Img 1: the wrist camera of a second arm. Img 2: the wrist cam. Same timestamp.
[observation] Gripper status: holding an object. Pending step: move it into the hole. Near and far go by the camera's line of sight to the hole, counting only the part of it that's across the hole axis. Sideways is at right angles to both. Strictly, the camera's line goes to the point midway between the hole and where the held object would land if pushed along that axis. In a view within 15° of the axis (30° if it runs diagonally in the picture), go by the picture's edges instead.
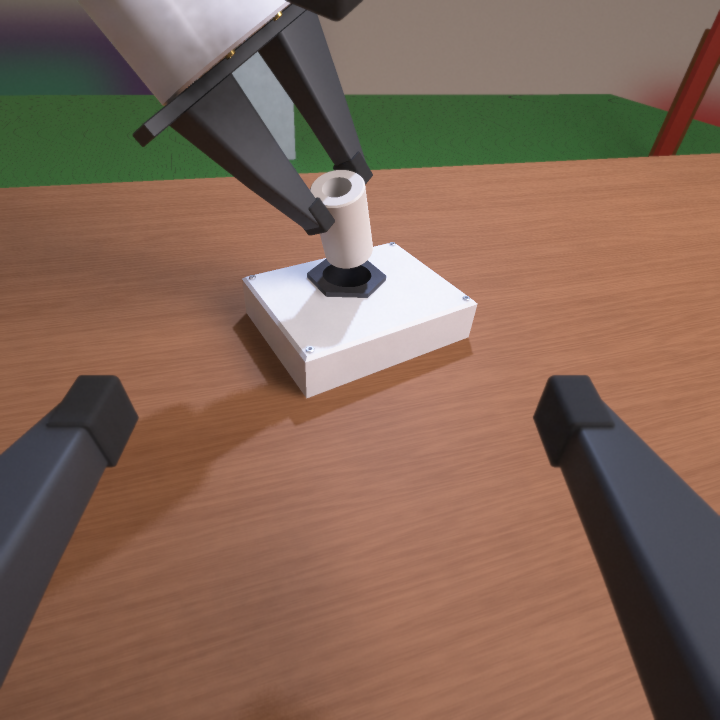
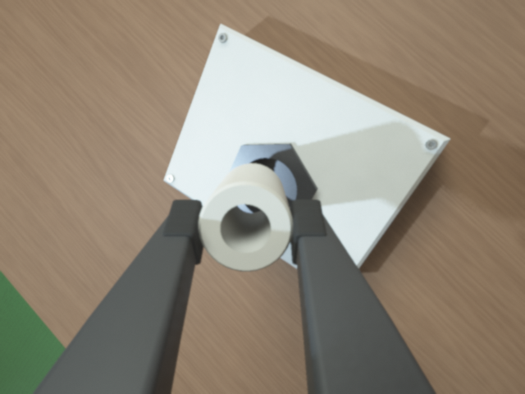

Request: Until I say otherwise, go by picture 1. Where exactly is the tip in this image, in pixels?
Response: (348, 250)
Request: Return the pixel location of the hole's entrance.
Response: (347, 274)
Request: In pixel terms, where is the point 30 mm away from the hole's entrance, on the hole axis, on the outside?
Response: (348, 231)
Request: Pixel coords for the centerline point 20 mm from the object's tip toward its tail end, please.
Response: (344, 226)
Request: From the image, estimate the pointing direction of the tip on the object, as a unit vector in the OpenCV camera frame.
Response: [0.12, 0.51, 0.85]
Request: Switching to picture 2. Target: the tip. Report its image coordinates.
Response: (251, 196)
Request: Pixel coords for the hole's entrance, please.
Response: (266, 188)
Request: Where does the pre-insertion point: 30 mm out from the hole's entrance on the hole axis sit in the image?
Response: (242, 203)
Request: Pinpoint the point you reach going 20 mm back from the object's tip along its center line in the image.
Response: (249, 206)
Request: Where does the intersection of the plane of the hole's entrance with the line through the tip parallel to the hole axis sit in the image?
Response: (264, 188)
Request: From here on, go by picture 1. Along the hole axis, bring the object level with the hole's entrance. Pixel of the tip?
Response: (347, 273)
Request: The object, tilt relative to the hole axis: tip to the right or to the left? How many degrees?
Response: 10° right
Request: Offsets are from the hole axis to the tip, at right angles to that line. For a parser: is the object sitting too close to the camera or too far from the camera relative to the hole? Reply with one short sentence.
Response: It is too far from the camera.
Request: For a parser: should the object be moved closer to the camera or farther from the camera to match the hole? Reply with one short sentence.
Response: It should be moved closer to the camera.
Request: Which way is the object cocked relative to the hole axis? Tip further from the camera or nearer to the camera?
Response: further
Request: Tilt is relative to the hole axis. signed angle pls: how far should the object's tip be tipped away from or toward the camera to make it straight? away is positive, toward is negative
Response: -19°
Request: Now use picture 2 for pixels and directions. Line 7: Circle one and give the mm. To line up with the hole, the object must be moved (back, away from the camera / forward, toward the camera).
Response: Forward, toward the camera, 1.0 mm
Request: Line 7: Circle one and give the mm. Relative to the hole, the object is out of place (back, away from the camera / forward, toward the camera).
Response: Back, away from the camera, 1.0 mm
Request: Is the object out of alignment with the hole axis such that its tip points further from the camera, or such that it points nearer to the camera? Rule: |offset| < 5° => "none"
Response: further
